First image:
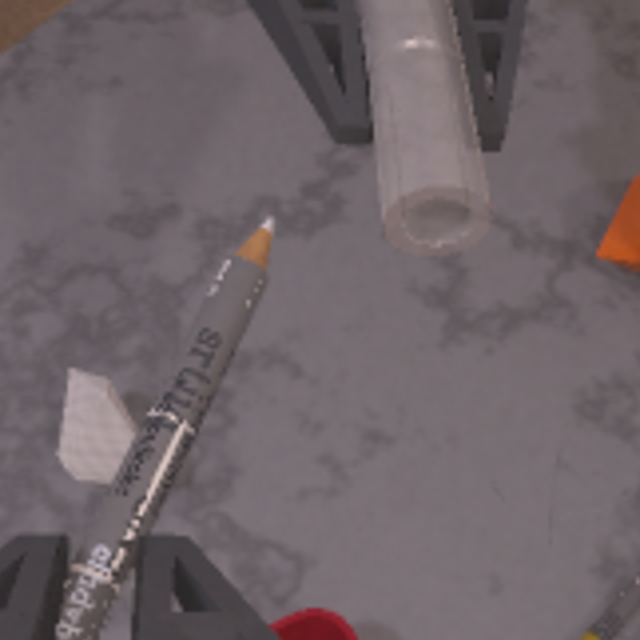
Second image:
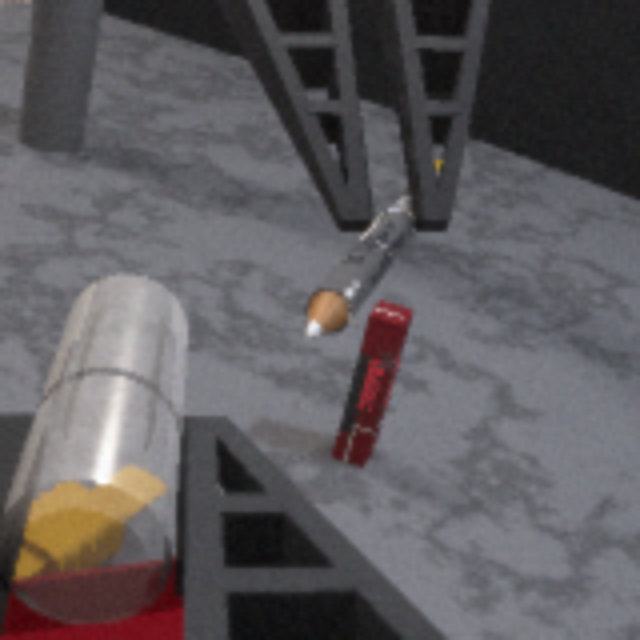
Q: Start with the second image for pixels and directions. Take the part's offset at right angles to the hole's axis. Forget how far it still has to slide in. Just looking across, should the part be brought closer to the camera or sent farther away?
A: closer
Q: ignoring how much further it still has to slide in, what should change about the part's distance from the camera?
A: make it closer
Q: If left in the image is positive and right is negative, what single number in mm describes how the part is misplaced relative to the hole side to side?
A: -25.2 mm
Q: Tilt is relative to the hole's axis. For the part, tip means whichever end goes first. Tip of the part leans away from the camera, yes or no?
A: No
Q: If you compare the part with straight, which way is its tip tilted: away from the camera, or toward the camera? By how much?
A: Toward the camera, 2 degrees
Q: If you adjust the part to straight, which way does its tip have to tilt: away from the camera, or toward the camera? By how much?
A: Away from the camera, 2 degrees
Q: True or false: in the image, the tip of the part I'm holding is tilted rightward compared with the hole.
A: False
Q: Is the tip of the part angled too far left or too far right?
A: Too far left
